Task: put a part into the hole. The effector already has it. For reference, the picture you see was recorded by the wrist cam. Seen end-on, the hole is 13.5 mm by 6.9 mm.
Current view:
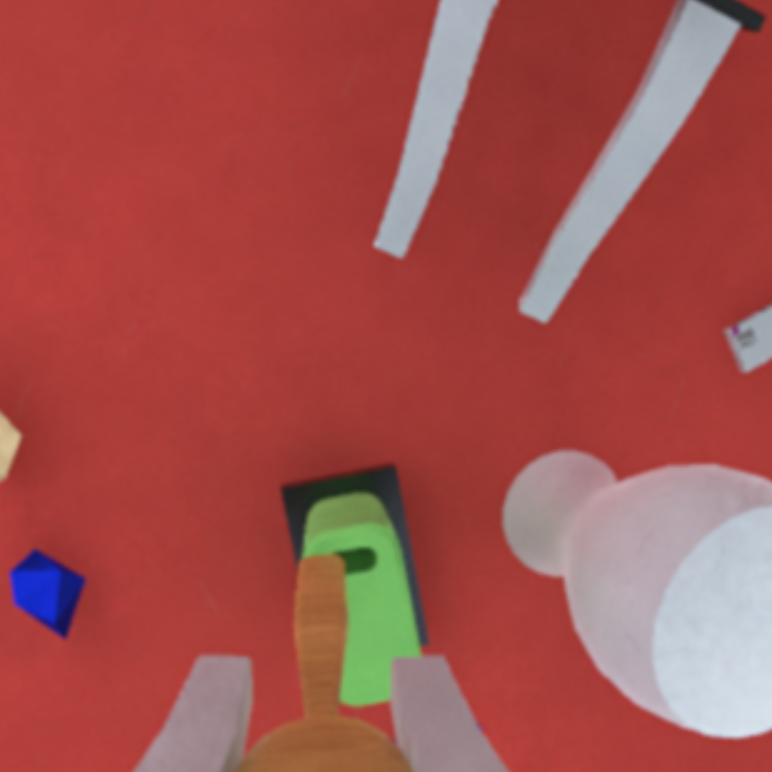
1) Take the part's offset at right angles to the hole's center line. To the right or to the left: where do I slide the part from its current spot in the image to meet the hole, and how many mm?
To the right, 8.1 mm

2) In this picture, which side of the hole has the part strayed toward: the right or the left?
It has strayed toward the left.

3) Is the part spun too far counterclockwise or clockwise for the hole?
Clockwise

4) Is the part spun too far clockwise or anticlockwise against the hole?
clockwise

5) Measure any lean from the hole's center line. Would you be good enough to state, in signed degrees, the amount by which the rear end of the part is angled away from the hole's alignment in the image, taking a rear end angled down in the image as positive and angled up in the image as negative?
+7°

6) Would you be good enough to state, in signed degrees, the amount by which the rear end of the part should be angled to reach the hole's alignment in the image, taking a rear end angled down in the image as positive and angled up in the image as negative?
-7°

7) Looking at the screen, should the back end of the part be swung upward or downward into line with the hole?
upward
